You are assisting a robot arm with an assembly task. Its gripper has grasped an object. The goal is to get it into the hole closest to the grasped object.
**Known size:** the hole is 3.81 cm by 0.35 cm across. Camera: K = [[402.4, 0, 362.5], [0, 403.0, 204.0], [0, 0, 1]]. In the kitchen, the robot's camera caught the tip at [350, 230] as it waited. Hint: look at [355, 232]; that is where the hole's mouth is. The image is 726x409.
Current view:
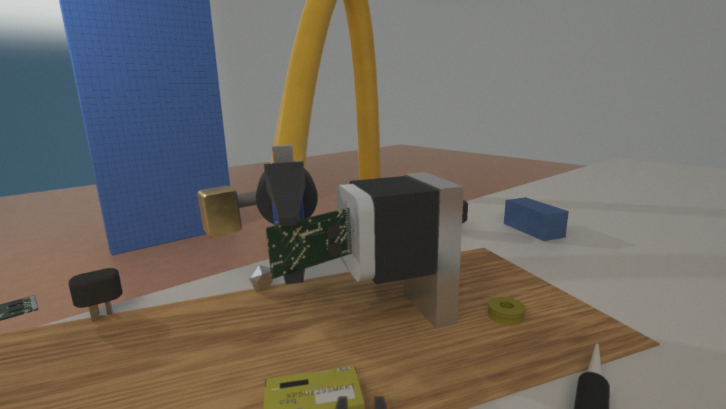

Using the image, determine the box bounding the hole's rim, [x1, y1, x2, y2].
[354, 207, 356, 257]
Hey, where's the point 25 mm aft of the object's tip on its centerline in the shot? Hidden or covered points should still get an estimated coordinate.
[321, 239]
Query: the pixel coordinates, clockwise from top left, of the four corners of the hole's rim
[354, 207], [355, 208], [356, 257], [355, 255]
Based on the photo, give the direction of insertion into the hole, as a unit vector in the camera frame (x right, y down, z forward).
[0.95, -0.11, 0.31]
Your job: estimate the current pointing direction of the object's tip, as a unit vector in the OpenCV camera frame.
[0.81, -0.20, 0.56]
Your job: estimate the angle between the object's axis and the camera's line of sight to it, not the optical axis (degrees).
59
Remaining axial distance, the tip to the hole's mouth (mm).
3.5 mm
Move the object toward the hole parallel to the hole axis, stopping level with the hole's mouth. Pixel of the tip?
[354, 230]
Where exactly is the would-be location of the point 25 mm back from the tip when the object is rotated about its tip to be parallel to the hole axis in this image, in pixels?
[317, 235]
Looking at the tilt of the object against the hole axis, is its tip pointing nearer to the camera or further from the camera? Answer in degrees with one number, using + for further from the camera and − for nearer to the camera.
16
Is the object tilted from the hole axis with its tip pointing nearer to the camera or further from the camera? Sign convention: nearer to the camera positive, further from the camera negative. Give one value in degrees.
-16
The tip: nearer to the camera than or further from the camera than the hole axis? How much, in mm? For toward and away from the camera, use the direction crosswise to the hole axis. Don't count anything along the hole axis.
Unclear from this view: probably between 8.0 mm nearer and 4.0 mm further. A closer look or another angle would help.
